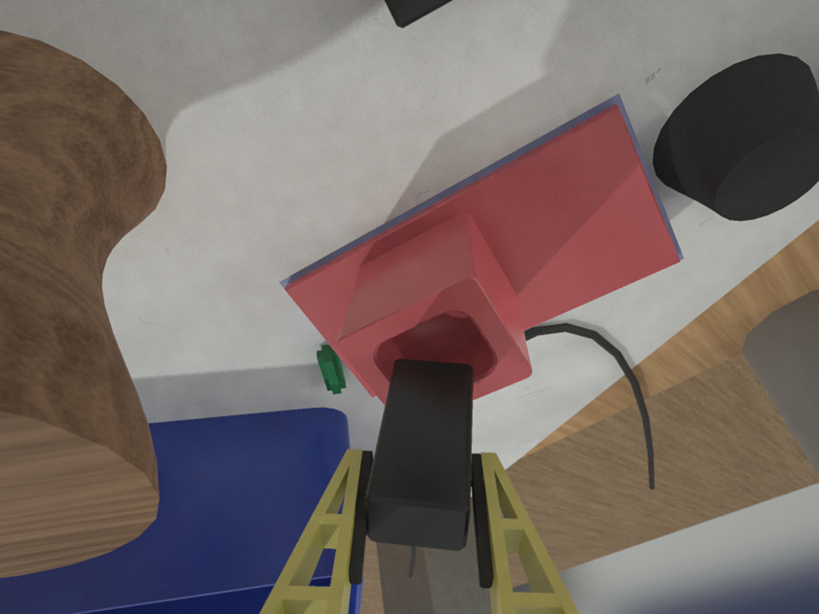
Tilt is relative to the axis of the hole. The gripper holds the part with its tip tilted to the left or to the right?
The tip is tilted to the right.
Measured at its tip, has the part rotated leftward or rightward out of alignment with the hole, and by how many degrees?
Rightward, 3°
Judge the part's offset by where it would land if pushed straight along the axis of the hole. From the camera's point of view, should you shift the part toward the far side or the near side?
The near side
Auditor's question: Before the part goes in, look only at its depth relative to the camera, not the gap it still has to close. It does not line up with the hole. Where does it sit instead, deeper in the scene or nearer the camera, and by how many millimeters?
Deeper in the scene, 5 mm
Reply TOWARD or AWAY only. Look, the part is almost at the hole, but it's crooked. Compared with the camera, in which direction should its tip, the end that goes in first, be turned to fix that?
AWAY
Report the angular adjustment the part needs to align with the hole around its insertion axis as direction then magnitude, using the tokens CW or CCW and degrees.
CCW 32
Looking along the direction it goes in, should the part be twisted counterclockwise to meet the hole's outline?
Yes.
